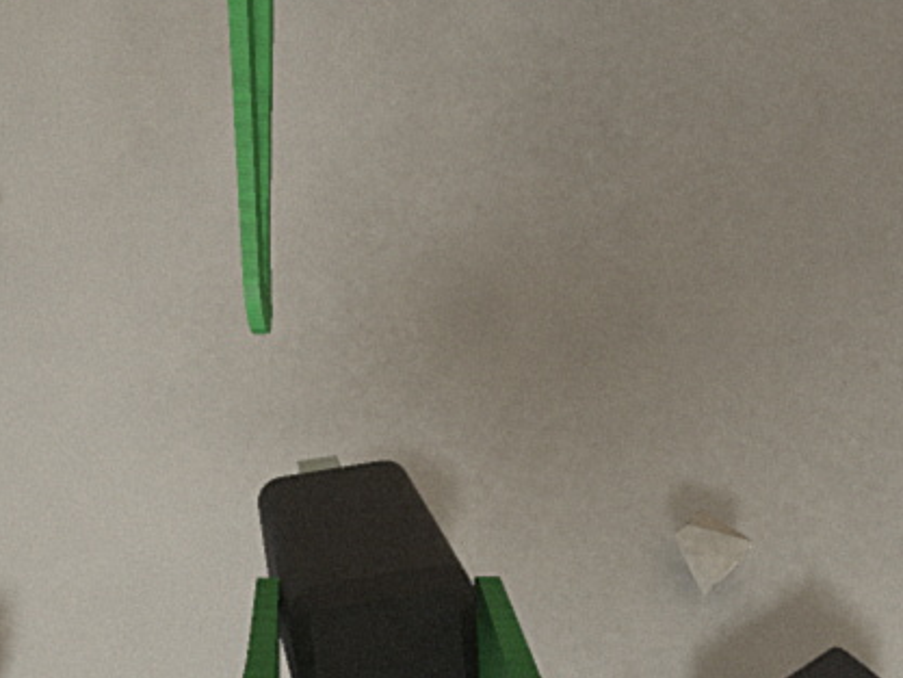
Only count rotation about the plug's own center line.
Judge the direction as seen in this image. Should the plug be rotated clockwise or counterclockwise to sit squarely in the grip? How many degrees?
Clockwise, 7°
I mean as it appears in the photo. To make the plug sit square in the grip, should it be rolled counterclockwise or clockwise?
Clockwise
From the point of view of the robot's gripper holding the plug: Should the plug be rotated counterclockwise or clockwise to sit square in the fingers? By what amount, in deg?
Clockwise, 7°
